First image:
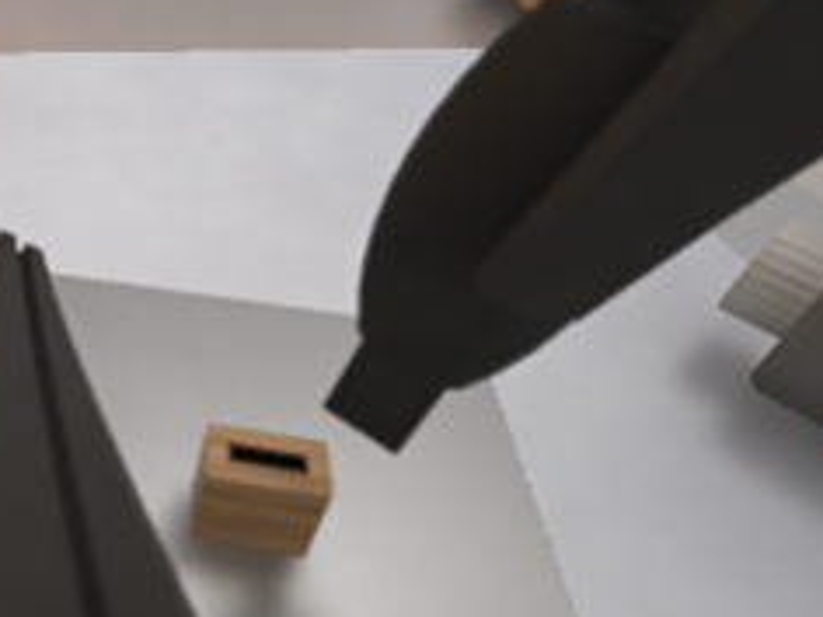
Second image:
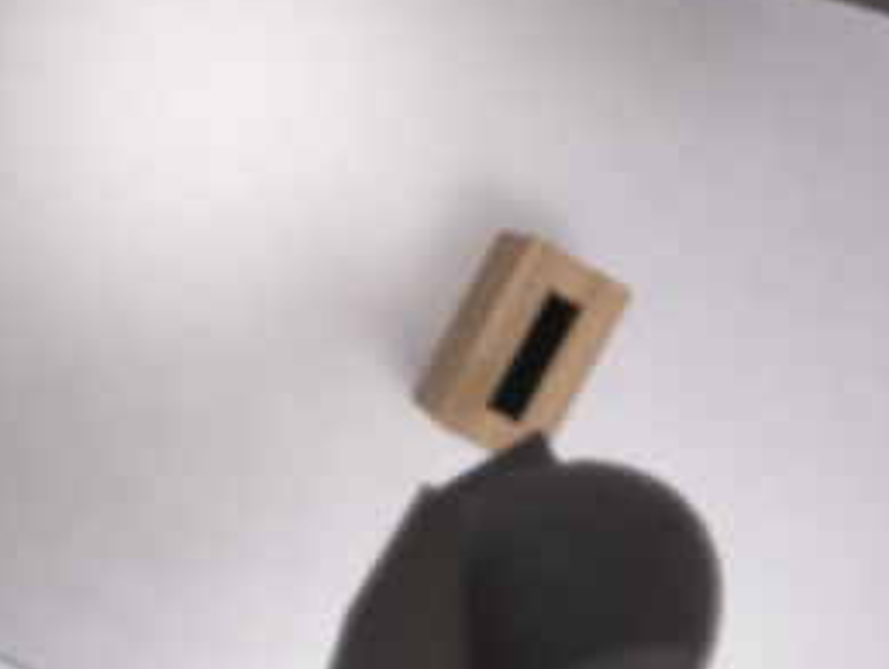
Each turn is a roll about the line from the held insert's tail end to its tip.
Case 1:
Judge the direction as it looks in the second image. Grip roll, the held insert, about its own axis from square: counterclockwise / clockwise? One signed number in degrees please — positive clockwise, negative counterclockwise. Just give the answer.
31
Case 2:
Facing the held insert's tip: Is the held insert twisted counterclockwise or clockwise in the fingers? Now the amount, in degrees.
31° counterclockwise
